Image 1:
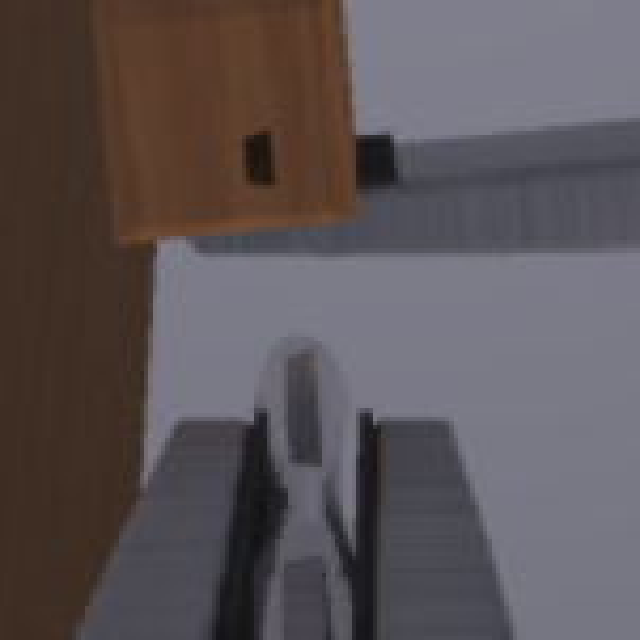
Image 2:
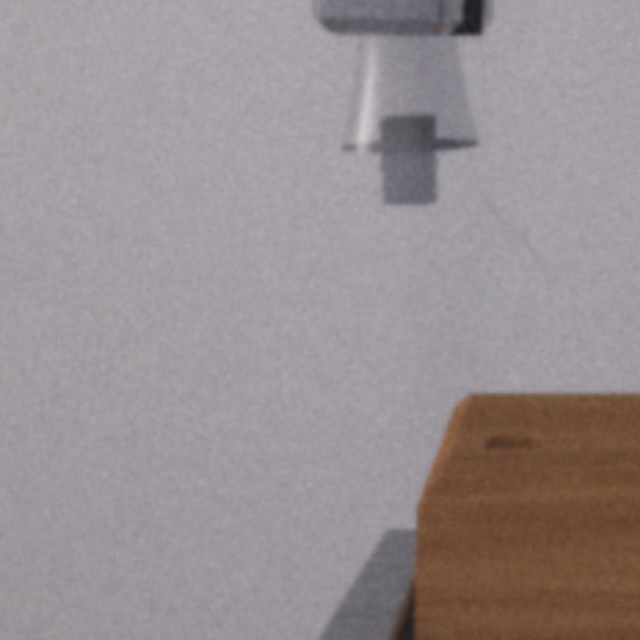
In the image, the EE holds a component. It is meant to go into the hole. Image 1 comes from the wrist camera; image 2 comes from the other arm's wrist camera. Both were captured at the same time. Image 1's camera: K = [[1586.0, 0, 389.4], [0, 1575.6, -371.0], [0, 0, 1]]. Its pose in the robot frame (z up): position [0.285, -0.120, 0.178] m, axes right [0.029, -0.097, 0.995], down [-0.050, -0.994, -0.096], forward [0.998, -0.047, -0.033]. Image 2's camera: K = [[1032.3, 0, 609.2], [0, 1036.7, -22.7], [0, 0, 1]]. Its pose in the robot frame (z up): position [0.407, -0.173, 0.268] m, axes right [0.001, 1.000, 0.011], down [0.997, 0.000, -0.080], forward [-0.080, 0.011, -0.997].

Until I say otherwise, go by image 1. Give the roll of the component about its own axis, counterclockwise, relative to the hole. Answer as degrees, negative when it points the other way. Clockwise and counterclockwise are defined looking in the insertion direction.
1
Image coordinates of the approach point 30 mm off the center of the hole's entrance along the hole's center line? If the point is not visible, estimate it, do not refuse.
(241, 291)
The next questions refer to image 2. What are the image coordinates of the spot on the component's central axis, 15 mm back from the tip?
(407, 57)
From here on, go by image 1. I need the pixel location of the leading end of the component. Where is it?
(302, 378)
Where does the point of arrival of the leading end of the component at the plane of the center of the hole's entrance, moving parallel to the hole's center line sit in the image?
(308, 248)
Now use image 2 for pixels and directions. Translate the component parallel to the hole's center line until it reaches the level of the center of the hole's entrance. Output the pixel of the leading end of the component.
(411, 460)
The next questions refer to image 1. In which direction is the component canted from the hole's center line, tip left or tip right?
left
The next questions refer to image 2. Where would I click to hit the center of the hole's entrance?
(512, 442)
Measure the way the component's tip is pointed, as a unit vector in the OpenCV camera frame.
[0.03, 1.00, 0.02]
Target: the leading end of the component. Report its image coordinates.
(412, 202)
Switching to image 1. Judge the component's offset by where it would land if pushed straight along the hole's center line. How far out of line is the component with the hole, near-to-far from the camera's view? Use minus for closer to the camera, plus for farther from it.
+9.2 mm
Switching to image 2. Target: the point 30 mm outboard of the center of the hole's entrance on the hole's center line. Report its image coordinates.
(512, 161)
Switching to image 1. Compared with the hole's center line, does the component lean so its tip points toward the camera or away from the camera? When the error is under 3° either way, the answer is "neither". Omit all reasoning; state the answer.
neither
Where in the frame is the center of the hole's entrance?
(258, 159)
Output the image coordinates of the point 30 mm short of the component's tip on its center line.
(308, 609)
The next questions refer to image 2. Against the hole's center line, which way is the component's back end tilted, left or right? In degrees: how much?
left, 2°
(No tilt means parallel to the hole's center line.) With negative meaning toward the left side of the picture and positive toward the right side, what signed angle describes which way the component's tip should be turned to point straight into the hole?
-2°
